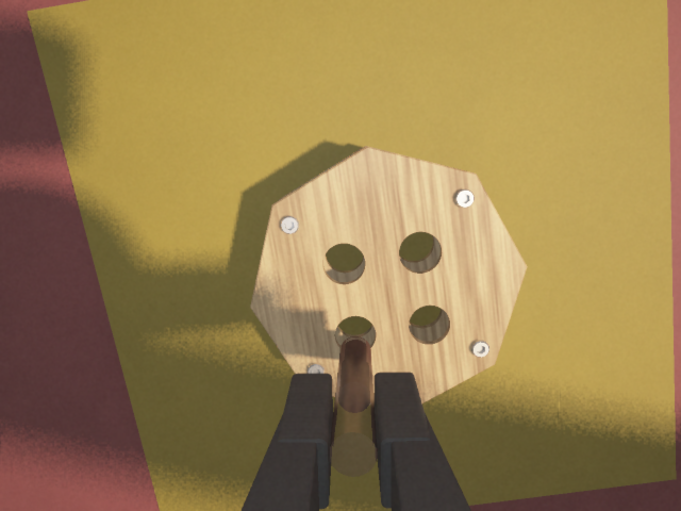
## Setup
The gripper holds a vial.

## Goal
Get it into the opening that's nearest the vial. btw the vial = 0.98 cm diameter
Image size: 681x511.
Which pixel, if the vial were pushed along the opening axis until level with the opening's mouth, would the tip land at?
[355, 346]
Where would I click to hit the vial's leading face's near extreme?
[355, 336]
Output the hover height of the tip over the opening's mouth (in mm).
3 mm
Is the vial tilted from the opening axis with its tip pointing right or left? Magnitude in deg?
right, 1 degree
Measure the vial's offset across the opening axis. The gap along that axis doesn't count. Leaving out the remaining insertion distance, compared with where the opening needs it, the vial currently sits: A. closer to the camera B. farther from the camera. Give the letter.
B
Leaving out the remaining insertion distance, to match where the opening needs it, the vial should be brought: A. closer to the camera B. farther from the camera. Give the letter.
A
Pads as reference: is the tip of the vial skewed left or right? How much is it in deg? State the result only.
right, 1 degree
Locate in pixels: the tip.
[355, 350]
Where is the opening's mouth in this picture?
[355, 335]
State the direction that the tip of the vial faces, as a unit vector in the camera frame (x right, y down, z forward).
[0.03, -0.17, 0.98]
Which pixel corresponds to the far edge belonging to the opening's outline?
[356, 354]
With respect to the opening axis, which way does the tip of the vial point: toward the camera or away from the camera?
away
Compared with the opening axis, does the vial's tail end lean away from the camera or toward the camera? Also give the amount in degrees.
toward, 2 degrees
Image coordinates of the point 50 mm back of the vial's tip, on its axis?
[353, 433]
